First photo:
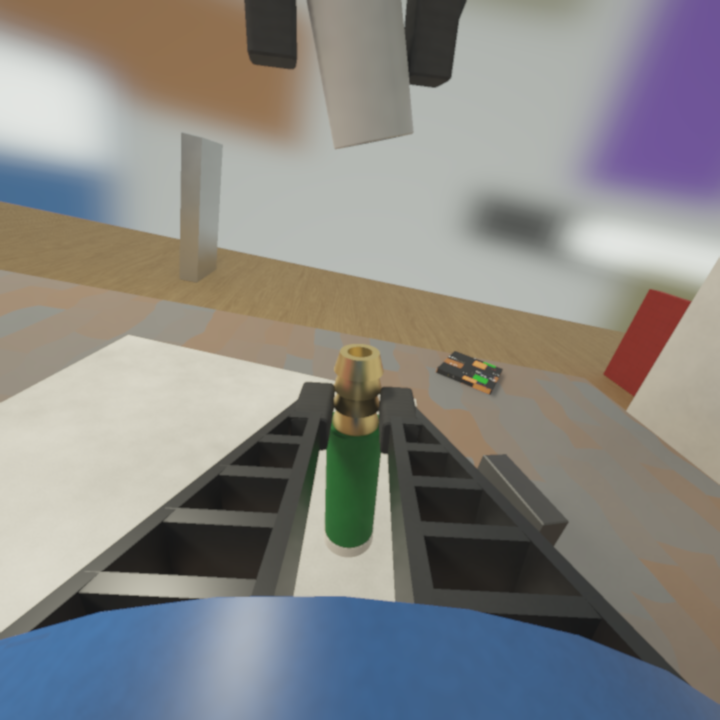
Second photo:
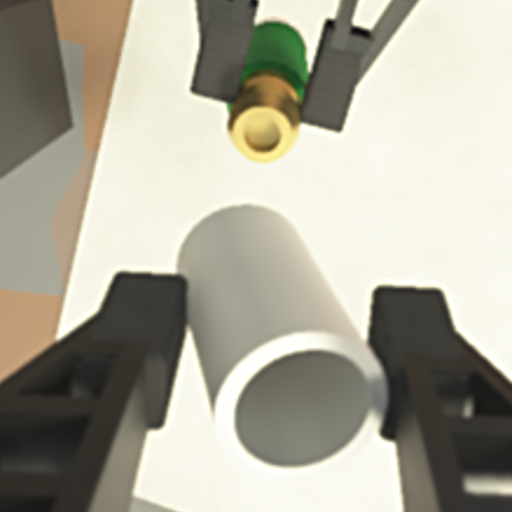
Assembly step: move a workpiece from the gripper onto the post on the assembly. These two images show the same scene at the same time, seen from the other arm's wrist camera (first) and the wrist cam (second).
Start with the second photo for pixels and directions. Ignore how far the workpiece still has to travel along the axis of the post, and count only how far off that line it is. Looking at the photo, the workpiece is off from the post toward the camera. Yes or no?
No

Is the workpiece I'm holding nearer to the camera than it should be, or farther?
It's farther than it should be.

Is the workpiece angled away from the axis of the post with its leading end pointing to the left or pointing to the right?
left

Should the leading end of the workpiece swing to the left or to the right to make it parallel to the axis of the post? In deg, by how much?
14° right

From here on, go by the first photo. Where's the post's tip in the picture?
(360, 351)

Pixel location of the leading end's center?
(373, 141)

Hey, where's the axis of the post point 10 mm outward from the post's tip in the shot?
(362, 321)

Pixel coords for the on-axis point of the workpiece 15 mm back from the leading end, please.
(363, 65)

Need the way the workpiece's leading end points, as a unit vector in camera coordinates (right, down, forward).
[0.17, 0.85, 0.49]

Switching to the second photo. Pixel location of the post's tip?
(262, 135)

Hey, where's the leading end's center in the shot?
(241, 264)

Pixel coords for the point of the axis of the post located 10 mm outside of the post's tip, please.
(260, 151)

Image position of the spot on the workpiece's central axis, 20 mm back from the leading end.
(268, 329)

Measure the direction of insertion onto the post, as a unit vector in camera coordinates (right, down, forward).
[-0.01, -0.42, 0.91]

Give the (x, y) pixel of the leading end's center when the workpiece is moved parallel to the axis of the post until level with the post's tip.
(258, 148)

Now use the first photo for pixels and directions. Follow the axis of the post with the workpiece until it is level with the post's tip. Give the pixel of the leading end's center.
(360, 348)

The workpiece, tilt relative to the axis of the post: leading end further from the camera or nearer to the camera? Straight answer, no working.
further

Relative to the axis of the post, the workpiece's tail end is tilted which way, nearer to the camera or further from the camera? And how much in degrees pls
4° nearer
